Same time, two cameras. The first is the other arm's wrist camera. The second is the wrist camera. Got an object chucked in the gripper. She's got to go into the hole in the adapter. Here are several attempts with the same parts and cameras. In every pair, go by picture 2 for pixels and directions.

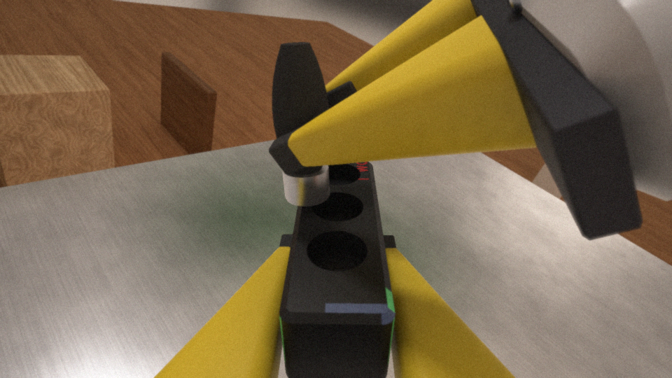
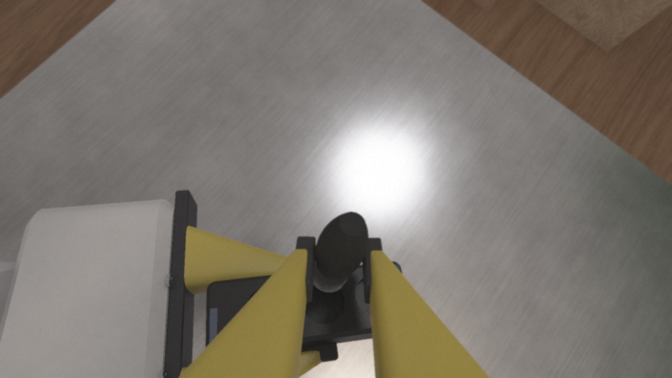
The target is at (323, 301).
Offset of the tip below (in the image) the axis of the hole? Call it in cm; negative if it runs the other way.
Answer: -0.97

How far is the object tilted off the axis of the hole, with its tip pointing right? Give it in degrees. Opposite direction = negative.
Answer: -5

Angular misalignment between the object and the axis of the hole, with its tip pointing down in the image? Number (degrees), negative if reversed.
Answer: 3
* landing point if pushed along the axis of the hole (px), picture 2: (328, 275)
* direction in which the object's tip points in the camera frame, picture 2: [-0.17, 0.51, 0.84]

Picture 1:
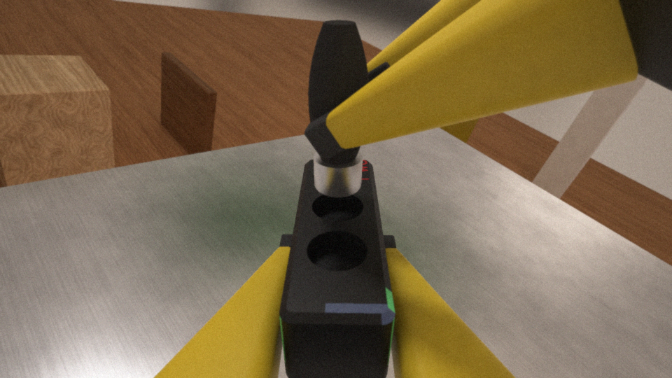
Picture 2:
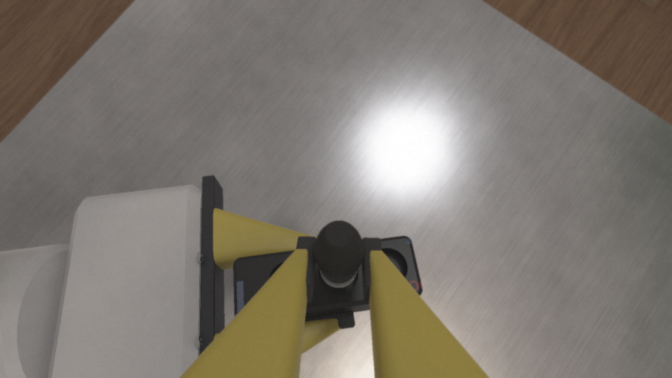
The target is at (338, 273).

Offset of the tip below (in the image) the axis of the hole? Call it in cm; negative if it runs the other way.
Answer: 0.00

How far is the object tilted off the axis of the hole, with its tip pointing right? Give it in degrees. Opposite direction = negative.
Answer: 0

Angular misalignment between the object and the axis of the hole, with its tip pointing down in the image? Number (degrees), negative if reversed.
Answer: 0
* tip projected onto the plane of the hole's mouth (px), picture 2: (338, 273)
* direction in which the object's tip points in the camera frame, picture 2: [0.00, 0.42, 0.91]

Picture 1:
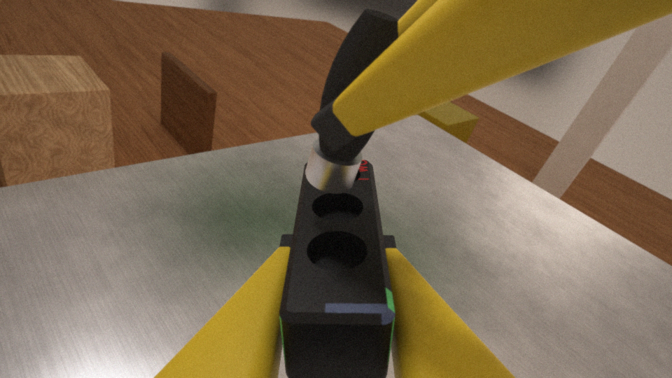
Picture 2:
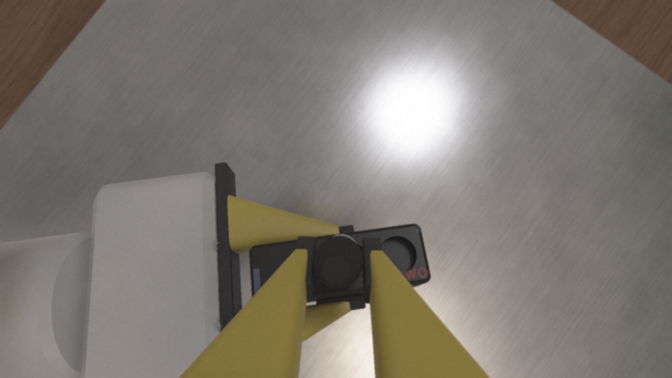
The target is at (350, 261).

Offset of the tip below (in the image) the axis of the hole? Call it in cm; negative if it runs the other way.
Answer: -0.21

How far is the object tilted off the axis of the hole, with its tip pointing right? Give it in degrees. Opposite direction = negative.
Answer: 2

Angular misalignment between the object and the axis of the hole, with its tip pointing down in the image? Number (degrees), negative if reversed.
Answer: -16
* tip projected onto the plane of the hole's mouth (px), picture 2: (341, 256)
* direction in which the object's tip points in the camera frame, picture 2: [0.05, 0.05, 1.00]

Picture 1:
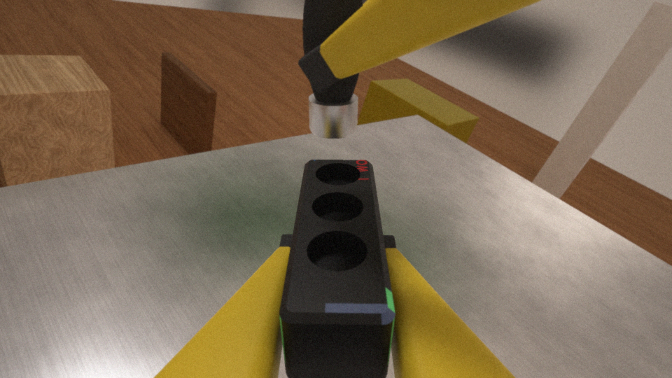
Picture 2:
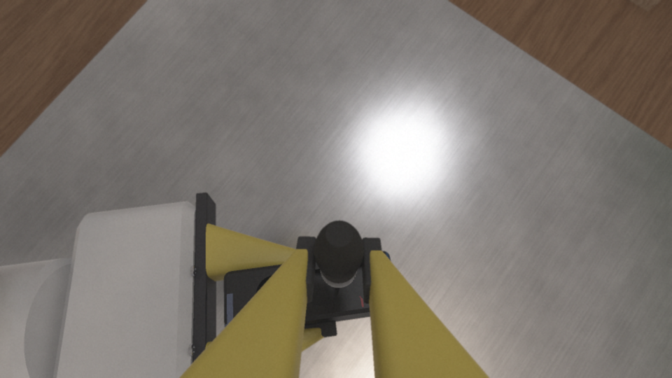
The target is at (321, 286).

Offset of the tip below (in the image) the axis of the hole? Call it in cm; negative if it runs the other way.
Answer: -0.26

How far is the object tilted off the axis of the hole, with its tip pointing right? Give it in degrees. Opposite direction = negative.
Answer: 0

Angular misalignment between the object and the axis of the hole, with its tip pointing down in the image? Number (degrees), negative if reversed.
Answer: 0
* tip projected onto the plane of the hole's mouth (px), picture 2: (338, 280)
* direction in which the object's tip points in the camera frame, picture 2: [0.00, 0.42, 0.91]

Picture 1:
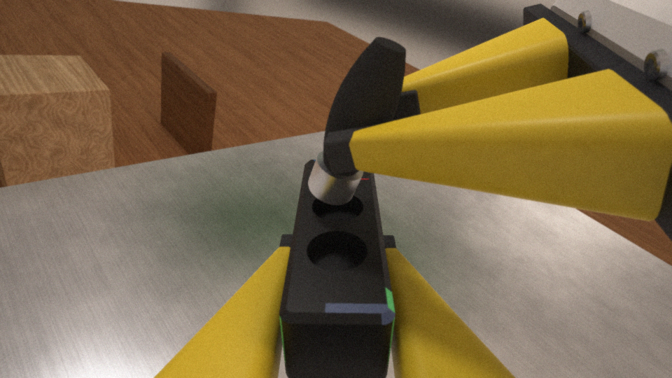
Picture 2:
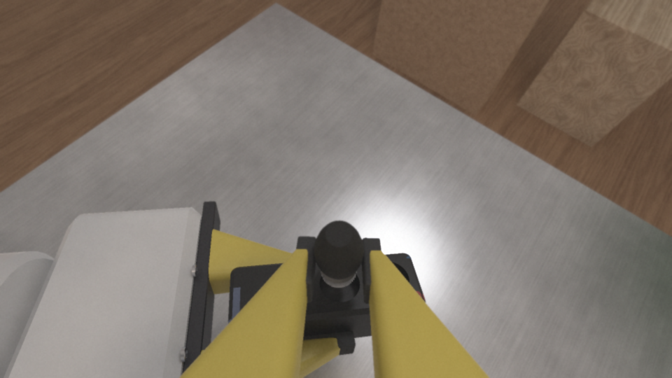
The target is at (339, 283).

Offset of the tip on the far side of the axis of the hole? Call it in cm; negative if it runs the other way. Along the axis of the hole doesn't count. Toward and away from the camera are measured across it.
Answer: 0.21

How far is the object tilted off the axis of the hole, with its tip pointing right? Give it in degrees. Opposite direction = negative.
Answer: 1

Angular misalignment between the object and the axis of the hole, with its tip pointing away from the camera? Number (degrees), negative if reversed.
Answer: 19
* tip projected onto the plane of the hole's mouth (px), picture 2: (337, 278)
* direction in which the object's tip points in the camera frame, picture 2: [0.00, 0.42, 0.91]
